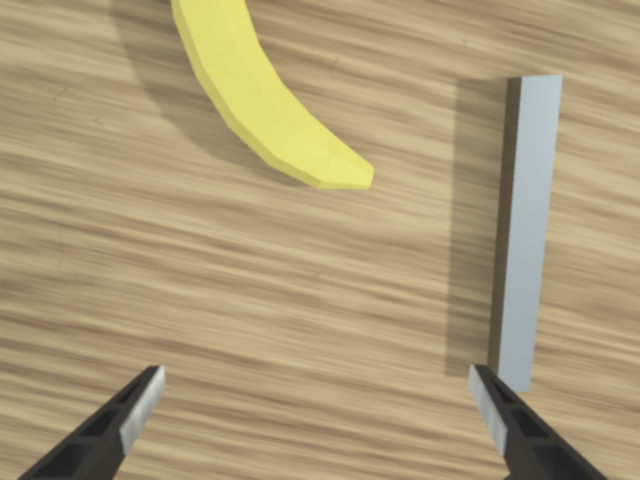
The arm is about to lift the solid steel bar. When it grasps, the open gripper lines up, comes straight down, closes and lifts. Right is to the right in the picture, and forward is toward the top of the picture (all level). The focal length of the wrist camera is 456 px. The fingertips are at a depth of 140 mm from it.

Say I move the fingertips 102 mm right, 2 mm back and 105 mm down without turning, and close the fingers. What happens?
It's held firmly, and lifts cleanly.

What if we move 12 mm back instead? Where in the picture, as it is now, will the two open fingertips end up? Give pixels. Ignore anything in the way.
(168, 408) and (465, 408)

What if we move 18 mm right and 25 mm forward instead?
(218, 302) and (542, 299)

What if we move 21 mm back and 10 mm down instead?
(181, 411) and (454, 411)
